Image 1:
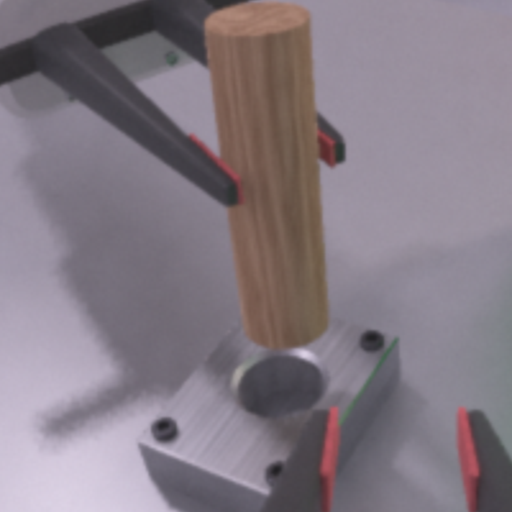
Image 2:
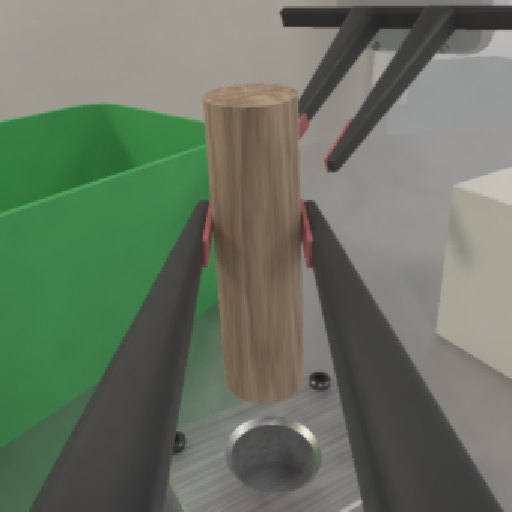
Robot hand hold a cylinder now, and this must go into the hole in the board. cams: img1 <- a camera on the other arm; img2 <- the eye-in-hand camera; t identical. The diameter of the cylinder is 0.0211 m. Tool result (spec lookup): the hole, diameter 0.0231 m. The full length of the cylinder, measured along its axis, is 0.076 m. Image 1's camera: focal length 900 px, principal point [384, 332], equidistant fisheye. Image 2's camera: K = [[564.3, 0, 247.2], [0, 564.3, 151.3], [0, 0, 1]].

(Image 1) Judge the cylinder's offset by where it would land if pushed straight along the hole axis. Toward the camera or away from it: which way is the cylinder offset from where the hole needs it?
Toward
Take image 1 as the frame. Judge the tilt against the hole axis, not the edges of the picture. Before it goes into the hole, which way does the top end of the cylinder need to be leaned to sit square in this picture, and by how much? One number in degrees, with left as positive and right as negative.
2°
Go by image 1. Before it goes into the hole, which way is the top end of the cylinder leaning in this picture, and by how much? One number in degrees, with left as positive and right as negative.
-2°
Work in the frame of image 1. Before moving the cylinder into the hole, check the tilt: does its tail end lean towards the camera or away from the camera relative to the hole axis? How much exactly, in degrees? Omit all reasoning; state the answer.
Away, 4°
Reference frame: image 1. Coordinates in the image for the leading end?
[286, 321]
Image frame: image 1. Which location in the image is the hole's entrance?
[279, 381]
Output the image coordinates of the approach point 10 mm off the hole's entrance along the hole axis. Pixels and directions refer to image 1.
[275, 354]
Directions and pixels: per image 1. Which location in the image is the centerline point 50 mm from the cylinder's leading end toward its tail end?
[267, 135]
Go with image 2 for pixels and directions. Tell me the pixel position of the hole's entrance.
[273, 451]
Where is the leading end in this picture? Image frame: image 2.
[264, 373]
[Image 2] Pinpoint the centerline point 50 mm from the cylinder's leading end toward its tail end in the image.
[255, 203]
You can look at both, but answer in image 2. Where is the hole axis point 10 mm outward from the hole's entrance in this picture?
[273, 422]
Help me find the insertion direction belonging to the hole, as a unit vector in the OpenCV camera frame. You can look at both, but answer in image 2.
[0.00, 0.95, 0.30]
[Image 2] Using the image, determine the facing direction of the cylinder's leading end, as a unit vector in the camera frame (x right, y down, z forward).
[0.05, 0.94, 0.34]
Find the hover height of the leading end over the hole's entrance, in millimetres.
22.4 mm
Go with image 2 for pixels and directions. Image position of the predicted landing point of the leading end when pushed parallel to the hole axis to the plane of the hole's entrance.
[263, 440]
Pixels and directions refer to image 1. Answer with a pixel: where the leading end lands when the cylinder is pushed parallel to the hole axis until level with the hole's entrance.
[295, 385]
